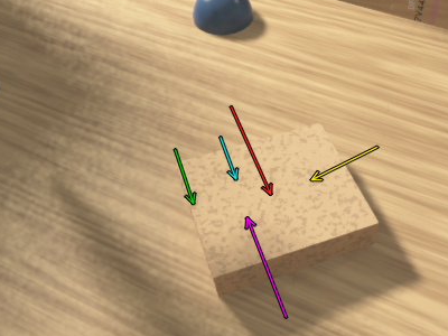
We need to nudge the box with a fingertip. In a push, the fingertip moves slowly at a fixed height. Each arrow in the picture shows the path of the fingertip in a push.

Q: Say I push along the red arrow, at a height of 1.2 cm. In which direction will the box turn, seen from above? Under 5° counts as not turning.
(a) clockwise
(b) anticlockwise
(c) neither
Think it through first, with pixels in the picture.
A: The push goes from [231, 106] to [270, 194].
In the picture, it goes mostly down.
The center of mass is at [273, 203].
The push's line passes through the center of mass.
Pushing down, through the center of mass, slides it with almost no turn.
Answer: c
